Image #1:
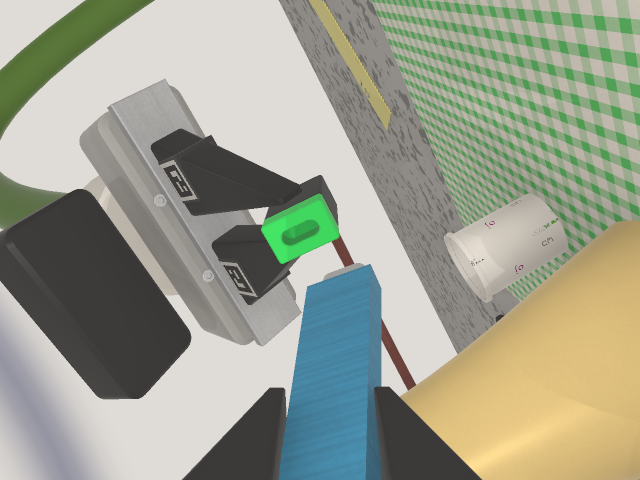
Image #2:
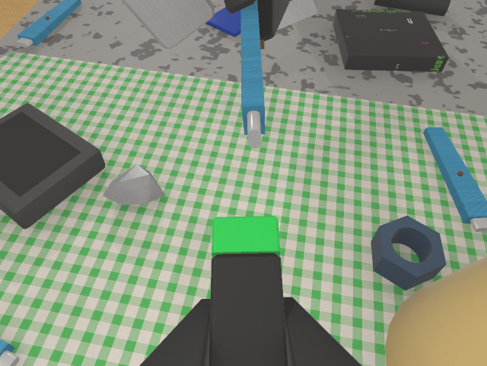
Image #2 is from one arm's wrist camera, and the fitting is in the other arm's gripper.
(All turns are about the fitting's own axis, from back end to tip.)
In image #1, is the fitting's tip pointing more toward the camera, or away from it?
away

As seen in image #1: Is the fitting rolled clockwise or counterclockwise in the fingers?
counterclockwise

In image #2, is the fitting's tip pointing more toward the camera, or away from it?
toward

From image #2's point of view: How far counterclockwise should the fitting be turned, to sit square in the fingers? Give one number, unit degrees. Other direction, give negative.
22.9
